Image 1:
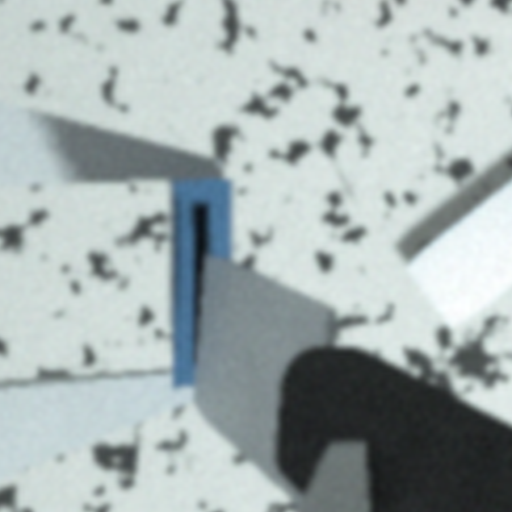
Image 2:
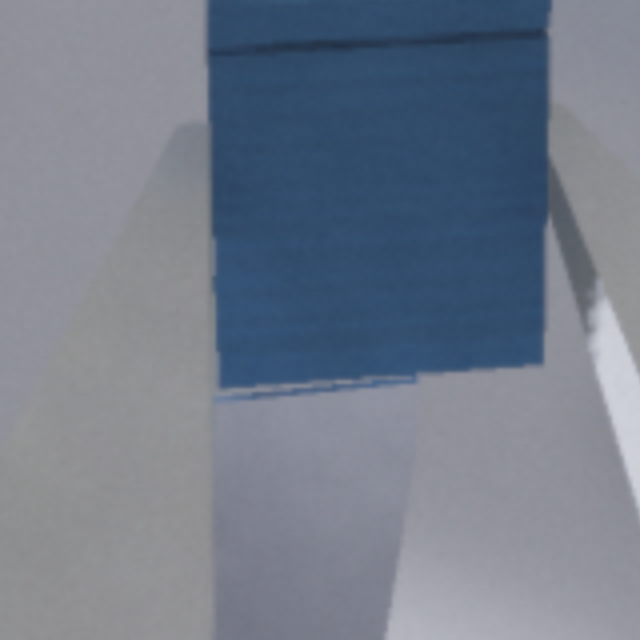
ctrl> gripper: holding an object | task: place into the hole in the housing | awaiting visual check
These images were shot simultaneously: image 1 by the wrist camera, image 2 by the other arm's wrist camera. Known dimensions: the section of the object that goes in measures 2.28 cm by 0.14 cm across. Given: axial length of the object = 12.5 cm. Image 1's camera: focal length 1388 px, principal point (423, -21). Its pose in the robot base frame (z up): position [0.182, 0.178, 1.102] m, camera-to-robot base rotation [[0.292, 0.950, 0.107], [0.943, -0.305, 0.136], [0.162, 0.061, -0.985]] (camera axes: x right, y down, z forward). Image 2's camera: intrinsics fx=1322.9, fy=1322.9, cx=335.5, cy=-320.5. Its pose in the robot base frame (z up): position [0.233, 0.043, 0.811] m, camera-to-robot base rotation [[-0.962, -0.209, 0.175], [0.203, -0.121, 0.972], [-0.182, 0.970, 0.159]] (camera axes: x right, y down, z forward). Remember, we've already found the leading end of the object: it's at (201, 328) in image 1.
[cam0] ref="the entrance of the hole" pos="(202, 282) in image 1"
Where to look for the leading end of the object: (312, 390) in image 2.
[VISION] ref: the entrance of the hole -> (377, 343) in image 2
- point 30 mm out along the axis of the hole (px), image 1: (205, 300)
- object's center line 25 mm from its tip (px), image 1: (250, 362)
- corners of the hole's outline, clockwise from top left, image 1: (191, 202), (210, 201), (212, 363), (193, 364)
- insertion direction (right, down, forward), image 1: [-0.17, 0.14, 0.98]
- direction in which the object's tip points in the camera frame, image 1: [-0.40, 0.06, 0.91]
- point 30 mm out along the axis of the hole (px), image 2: (379, 605)
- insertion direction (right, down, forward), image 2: [-0.01, -0.98, -0.19]
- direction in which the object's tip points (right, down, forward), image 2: [0.09, -0.91, -0.41]
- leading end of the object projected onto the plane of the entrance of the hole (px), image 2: (311, 349)
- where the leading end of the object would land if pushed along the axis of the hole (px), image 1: (201, 325)
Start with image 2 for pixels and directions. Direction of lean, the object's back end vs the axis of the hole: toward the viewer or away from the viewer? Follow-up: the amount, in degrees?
13.2° away
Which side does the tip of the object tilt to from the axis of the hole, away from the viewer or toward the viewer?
toward
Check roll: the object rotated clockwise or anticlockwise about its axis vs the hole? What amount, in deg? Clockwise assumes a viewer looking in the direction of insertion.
5.5° clockwise
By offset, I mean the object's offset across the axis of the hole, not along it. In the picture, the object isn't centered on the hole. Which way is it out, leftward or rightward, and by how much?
Leftward, 6.4 mm
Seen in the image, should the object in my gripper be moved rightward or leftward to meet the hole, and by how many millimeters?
Rightward, 6.4 mm
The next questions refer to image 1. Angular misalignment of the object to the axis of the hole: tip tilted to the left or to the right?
left
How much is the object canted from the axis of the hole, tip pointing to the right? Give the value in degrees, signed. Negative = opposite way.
-13.8
